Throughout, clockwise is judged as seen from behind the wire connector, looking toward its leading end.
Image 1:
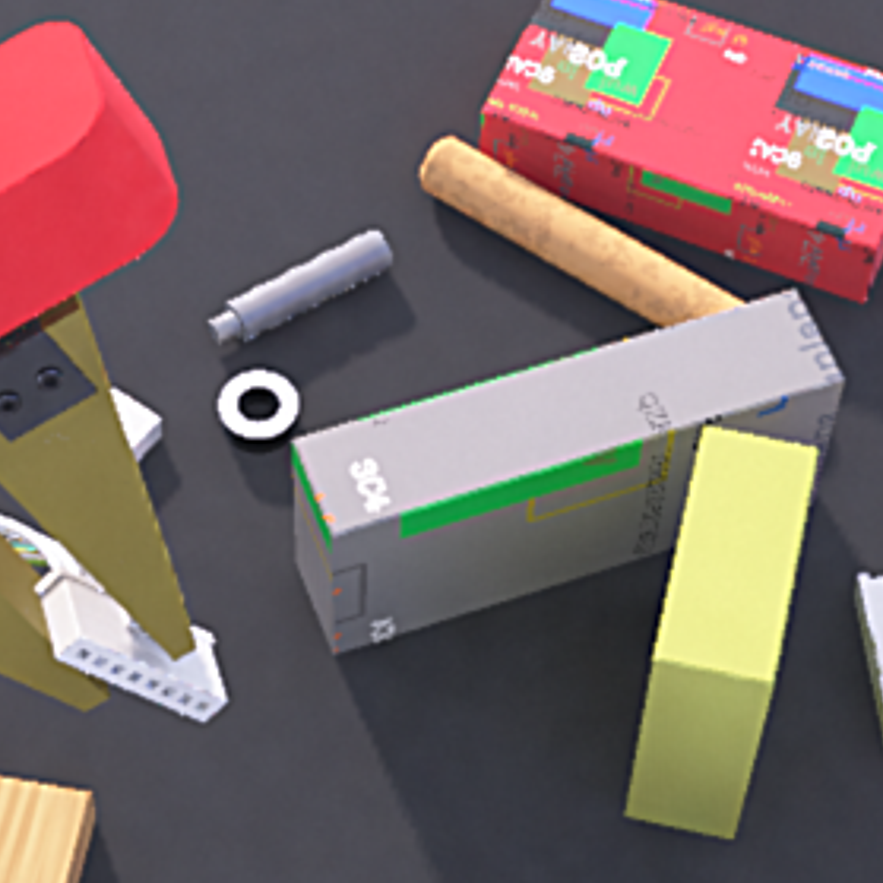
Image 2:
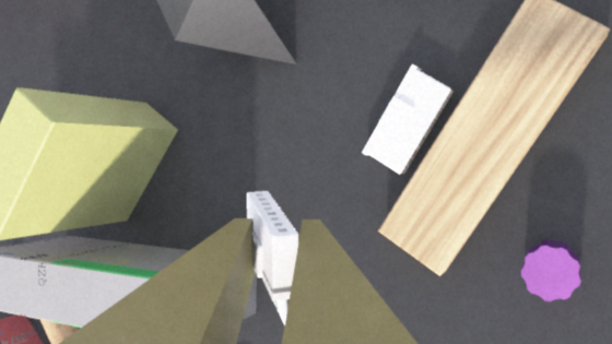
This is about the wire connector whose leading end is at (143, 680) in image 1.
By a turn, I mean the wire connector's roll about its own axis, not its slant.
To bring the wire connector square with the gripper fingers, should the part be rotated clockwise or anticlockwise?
Anticlockwise
